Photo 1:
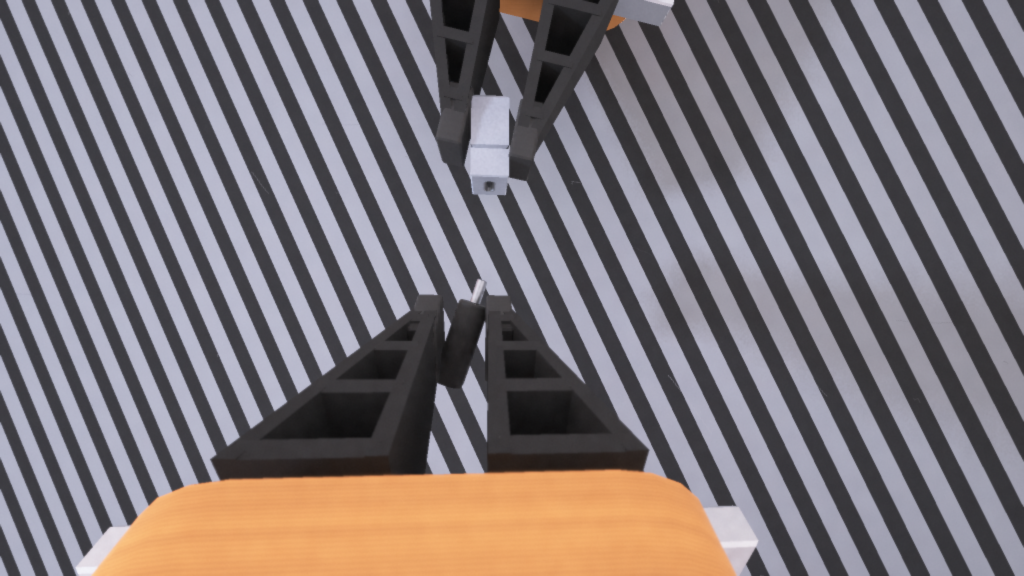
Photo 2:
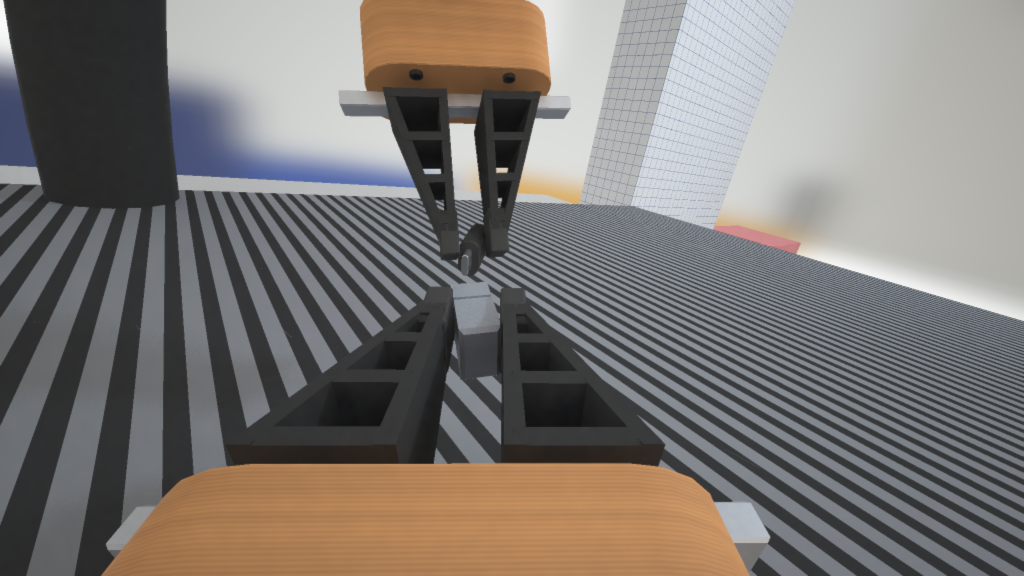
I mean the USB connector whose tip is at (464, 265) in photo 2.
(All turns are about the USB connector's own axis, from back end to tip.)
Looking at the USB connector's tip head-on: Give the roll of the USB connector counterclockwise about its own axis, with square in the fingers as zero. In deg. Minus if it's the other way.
-4
